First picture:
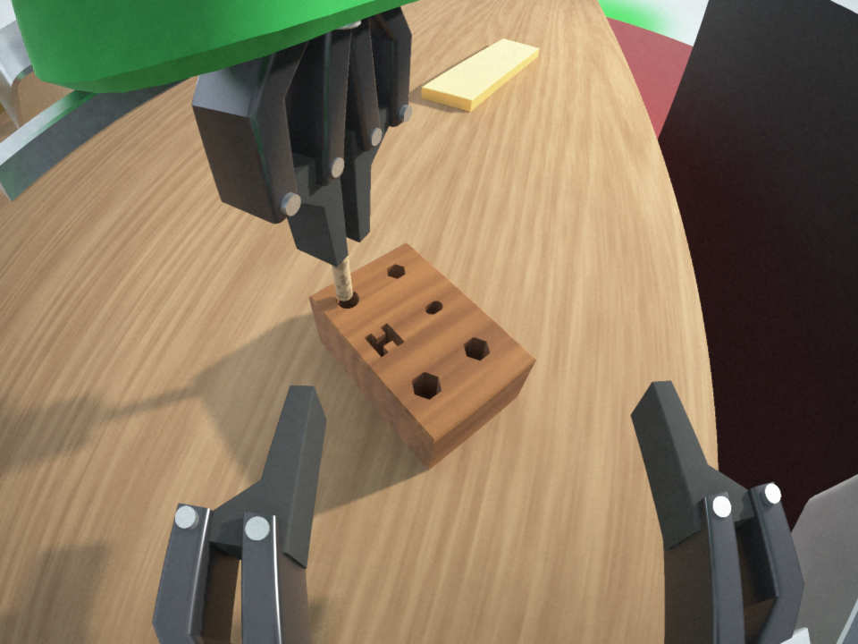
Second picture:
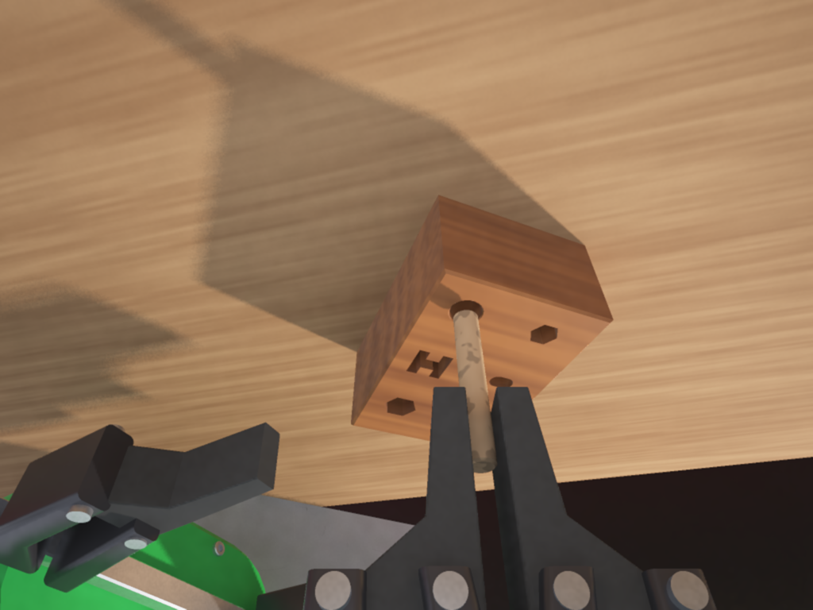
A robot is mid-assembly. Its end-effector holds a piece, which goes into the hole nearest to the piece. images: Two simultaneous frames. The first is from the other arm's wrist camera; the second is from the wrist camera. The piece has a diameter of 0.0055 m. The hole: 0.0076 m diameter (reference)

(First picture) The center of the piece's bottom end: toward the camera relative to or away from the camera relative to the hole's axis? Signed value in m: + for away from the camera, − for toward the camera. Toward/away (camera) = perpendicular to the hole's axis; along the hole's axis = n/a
0.0002
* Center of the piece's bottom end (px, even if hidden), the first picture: (344, 295)
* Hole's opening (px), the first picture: (347, 299)
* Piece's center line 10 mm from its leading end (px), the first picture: (341, 275)
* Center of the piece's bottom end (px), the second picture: (465, 316)
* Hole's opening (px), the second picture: (465, 312)
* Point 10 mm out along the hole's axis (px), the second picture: (469, 346)
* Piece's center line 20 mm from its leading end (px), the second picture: (473, 391)
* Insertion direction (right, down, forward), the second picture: [0.00, -0.72, 0.69]
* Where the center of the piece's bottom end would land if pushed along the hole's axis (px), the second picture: (464, 310)
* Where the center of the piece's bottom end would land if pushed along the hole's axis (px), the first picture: (345, 299)

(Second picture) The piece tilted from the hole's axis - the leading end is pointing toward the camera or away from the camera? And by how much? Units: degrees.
0°
